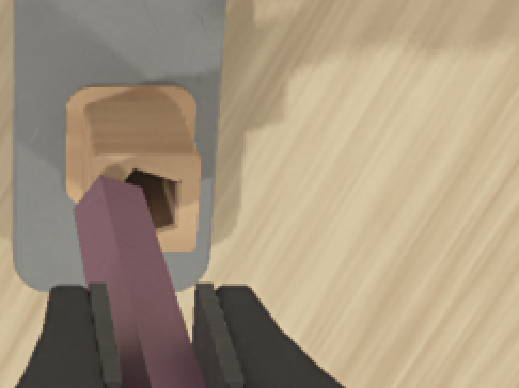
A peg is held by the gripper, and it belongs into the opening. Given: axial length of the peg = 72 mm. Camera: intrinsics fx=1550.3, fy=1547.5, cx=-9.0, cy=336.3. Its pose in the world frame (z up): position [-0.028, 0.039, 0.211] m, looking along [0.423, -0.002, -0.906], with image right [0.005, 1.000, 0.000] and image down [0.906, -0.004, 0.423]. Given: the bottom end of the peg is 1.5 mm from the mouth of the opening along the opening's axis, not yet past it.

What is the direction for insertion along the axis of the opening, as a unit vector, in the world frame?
[0.00, 0.00, -1.00]
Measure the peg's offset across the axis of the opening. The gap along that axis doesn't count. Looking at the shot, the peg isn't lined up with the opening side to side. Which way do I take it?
Right
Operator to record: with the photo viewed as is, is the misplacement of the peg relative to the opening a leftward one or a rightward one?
Leftward
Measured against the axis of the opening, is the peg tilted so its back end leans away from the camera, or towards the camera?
towards
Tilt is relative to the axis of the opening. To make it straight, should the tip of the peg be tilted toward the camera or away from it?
The tip should be tilted 3° toward the camera.
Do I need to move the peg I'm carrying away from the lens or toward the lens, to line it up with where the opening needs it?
I need to move it away from the lens.
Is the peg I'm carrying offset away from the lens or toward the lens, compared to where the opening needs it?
It's offset toward the lens.
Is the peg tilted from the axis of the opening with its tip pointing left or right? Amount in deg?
1 degree left
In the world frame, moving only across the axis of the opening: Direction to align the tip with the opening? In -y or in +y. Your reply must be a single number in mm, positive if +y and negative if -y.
4.3
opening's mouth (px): (145, 204)
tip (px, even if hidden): (110, 207)
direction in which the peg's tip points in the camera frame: [0.00, -0.38, 0.93]
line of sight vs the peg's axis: 18 degrees
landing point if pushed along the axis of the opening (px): (109, 203)
